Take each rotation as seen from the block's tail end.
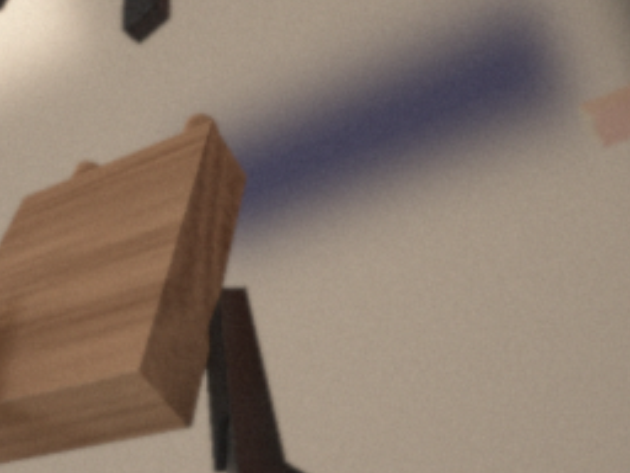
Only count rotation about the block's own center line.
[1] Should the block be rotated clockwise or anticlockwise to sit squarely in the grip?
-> clockwise
